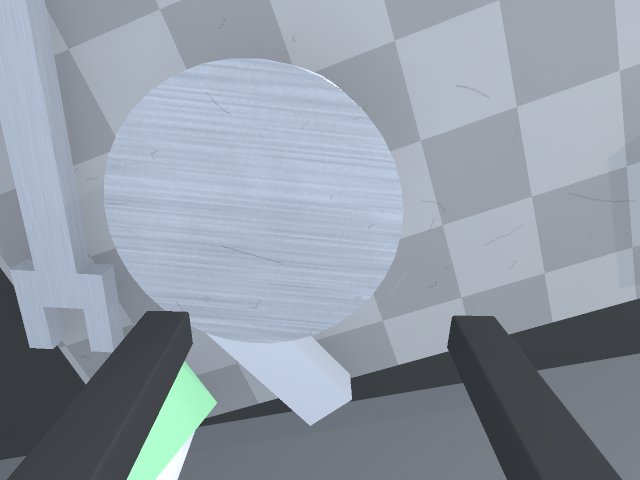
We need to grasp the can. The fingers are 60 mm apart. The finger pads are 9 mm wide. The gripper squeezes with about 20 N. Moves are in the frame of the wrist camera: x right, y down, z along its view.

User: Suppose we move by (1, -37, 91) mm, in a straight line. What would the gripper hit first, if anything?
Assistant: The can

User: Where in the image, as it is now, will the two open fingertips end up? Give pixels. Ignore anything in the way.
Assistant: (256, 203) and (387, 205)
